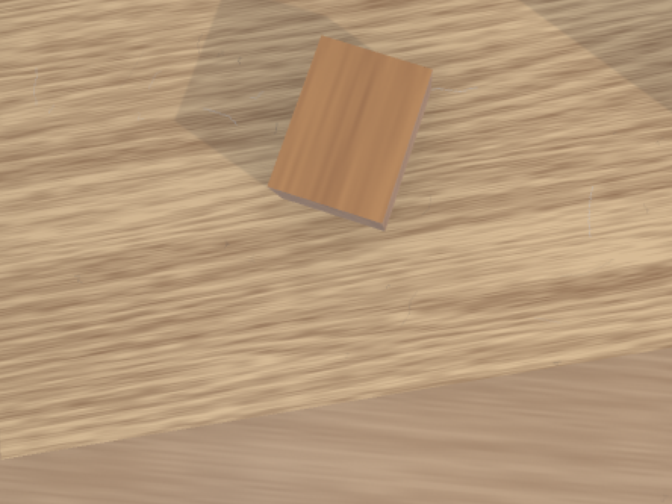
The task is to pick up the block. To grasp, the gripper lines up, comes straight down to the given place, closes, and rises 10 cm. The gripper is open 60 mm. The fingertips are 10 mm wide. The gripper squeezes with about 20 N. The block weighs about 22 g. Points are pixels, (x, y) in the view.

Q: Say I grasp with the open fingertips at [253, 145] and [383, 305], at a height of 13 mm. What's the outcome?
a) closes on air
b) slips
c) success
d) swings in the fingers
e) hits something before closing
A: b
